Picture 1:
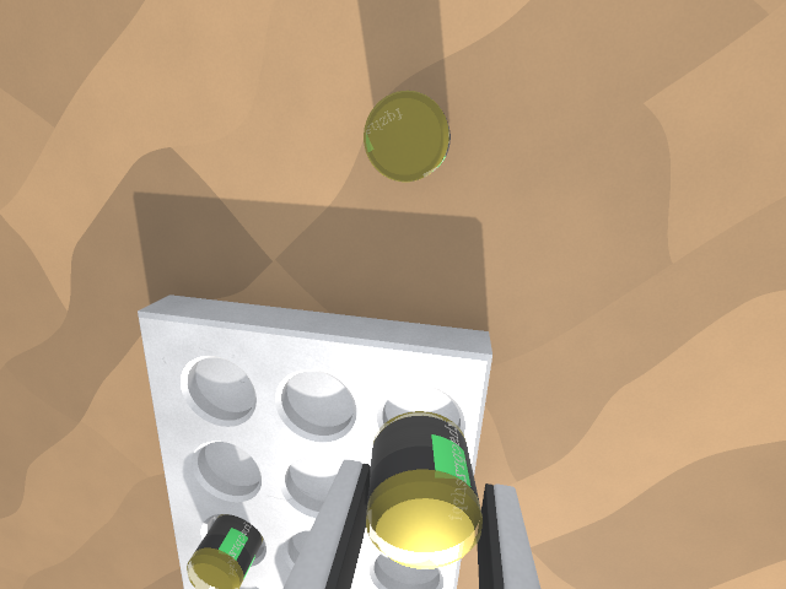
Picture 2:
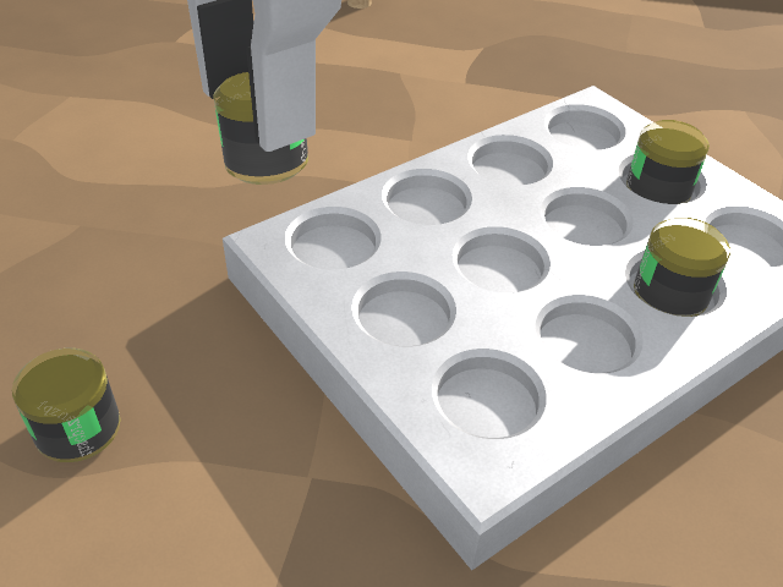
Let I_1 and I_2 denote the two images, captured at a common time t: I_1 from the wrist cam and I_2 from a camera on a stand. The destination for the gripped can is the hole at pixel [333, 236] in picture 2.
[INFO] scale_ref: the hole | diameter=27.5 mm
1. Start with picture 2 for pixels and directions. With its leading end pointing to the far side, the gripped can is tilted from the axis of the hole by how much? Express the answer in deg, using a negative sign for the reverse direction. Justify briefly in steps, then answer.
If it were straight, the gripped can would be seen about 54° from end-on
It's seen about 62° from end-on
Its back end leans 62 - 54 = 8° to the far side, so its leading end points to the near side
=> -8

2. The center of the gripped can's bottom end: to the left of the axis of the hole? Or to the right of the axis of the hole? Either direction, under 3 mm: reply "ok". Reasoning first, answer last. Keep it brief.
Leading end at [267, 167], hole at [333, 236]
Gap along the axis ≈ 34.8 mm
Pushed straight in, it lands at [276, 258]
Its miss has a component of 58.3 px left
Scale that way ≈ 3.18 px/mm
Offset = 58.3 / 3.18 = 18.3 mm
=> left

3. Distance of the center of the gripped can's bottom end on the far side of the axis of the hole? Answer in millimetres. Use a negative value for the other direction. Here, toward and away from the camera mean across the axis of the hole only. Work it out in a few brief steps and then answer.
Picture 2: leading end at [267, 167], hole at [333, 236]
Picture 1: leading end at [419, 444], hole at [420, 422]
Let g be the gap along the axis, d the offset away from picture 2's camera, and s the offset to the right in picture 2
s ≈ -18.3 mm
In picture 2 it looks 19.8 mm out along the axis: 0.75 g + 0.66 d + 0.03 s = 19.8
In picture 1 it looks 0.4 mm across the axis (right is positive): 0.89 d - 0.46 s = 0.4
Solving: g = 35.1 mm, d = -9.0 mm
=> -9.0

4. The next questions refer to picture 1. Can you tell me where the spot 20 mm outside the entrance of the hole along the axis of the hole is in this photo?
[414, 464]

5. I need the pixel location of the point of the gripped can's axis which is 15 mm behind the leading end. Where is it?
[422, 494]

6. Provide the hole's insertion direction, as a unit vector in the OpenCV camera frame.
[0.17, -0.32, 0.93]

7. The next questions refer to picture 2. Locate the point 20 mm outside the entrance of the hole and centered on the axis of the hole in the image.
[331, 187]

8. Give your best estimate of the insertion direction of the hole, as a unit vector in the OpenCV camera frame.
[-0.03, 0.70, 0.71]

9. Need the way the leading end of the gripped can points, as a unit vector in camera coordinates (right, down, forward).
[0.02, 0.79, 0.61]

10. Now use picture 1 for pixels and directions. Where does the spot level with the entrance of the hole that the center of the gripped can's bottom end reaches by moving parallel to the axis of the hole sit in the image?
[428, 372]
